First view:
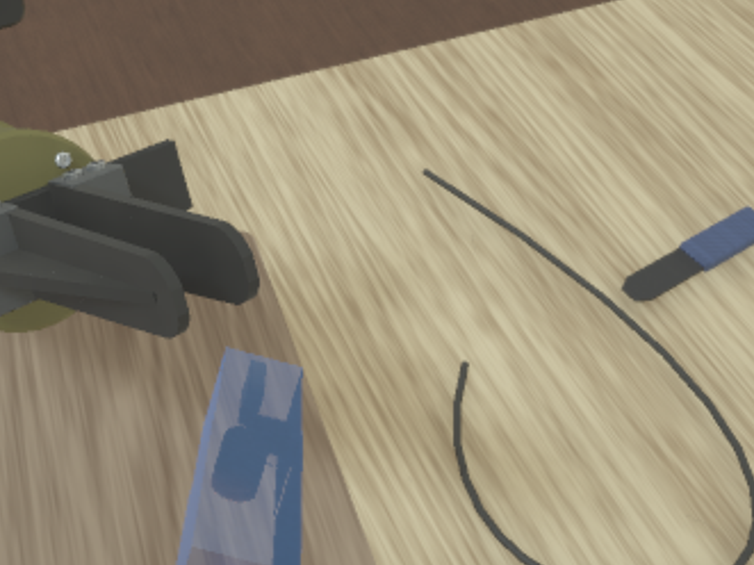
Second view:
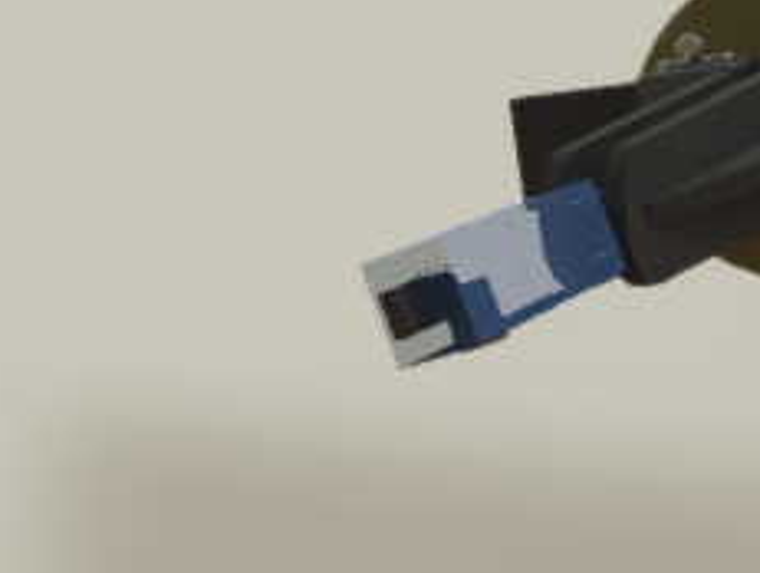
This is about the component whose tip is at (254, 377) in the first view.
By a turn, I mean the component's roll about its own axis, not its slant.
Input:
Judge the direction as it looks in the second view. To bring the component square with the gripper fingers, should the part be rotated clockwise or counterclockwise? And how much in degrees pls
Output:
14° clockwise
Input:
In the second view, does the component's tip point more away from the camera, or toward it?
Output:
Toward
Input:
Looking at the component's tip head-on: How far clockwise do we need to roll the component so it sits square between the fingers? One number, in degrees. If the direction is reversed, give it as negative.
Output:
14
